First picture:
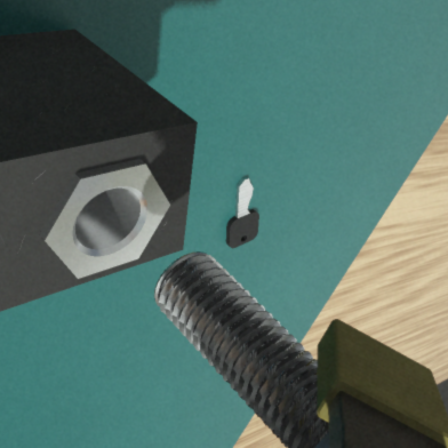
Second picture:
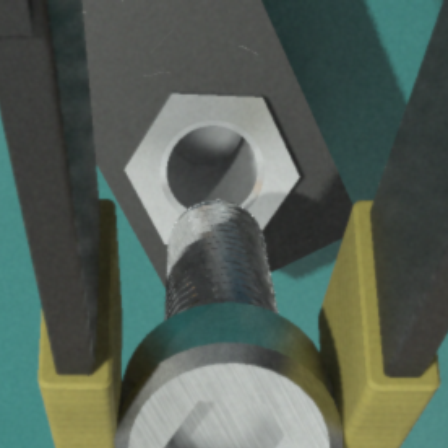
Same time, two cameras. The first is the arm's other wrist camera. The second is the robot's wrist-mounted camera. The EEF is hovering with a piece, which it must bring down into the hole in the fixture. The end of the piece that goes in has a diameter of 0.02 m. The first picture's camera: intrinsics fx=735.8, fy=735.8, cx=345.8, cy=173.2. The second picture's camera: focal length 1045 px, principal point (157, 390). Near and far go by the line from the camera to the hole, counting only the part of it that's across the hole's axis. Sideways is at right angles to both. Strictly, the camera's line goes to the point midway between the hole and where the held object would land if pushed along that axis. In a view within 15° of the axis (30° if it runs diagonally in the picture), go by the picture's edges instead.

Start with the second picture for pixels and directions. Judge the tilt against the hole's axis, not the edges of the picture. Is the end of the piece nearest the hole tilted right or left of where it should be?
right

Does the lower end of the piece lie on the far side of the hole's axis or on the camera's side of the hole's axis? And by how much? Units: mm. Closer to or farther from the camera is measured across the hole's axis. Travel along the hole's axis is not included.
6.8 mm to the far side
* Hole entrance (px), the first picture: (111, 221)
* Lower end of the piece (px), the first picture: (183, 279)
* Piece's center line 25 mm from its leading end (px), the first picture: (237, 335)
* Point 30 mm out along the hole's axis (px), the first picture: (168, 278)
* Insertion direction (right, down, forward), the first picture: [-0.68, -0.47, 0.56]
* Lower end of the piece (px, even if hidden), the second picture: (216, 244)
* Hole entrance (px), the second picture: (212, 173)
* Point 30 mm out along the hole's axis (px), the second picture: (219, 213)
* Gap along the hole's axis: 28.7 mm
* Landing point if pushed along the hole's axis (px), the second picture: (209, 203)
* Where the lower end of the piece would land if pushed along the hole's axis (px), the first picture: (129, 226)

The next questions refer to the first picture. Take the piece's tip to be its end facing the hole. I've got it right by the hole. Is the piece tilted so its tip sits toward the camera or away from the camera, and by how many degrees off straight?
Tip toward the camera, 2°

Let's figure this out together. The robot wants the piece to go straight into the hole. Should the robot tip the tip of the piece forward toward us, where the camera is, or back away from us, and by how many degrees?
Back away from us, 2 degrees.

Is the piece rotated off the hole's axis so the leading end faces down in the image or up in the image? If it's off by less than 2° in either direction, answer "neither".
neither
